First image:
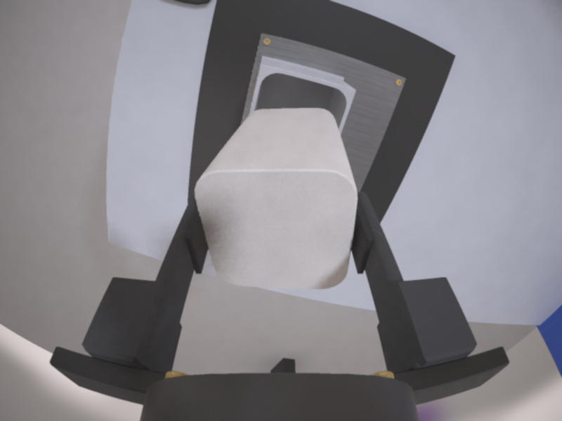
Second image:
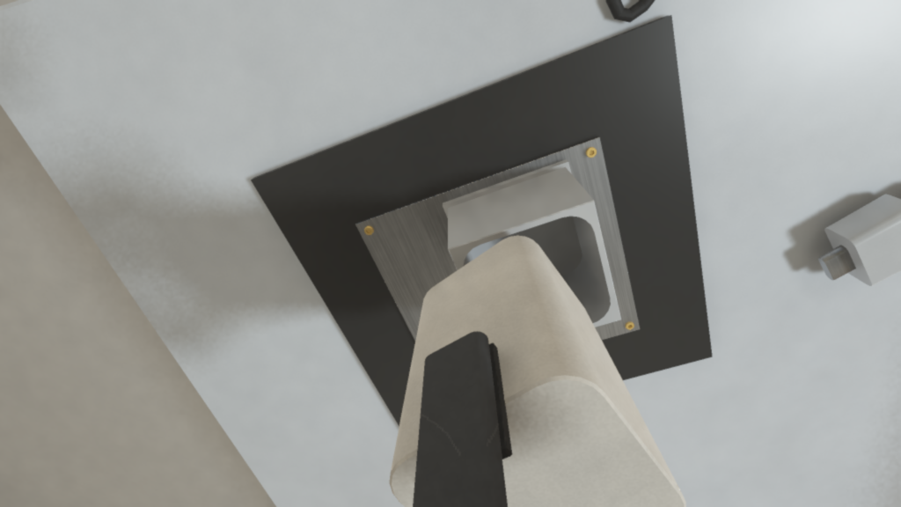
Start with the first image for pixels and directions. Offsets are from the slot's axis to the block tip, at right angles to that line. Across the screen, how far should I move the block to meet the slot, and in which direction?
6 mm to the right
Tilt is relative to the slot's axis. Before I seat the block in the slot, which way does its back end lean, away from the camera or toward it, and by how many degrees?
Toward the camera, by 2 degrees.
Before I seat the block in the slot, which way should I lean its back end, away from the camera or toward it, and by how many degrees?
Away from the camera, by 2 degrees.
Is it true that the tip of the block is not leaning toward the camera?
Yes
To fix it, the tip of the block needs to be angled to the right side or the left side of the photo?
It needs to be angled to the left side.
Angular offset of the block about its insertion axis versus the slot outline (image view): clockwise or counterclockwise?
counterclockwise
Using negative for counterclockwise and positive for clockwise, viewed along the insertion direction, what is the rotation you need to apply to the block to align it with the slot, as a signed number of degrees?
+17°
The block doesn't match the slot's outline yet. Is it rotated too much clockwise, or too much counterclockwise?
It's rotated too much counterclockwise.
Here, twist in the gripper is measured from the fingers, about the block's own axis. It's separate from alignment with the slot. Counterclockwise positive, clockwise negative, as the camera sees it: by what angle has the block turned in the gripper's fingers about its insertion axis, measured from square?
3°
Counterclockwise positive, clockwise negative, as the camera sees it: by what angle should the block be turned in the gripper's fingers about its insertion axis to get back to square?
-3°
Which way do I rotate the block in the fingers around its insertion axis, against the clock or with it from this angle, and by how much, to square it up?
With the clock, 3°
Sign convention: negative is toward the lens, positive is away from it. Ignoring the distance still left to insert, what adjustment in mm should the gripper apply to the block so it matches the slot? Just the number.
-15
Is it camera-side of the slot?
No.
